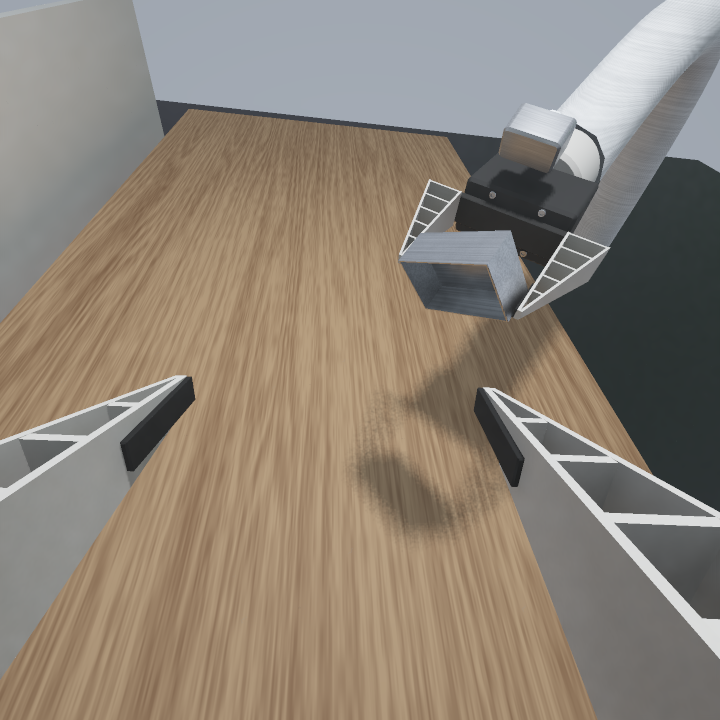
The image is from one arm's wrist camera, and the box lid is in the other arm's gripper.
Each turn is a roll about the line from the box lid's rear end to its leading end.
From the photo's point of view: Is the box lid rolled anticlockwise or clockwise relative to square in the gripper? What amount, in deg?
29° anticlockwise
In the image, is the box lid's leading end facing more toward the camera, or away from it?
toward
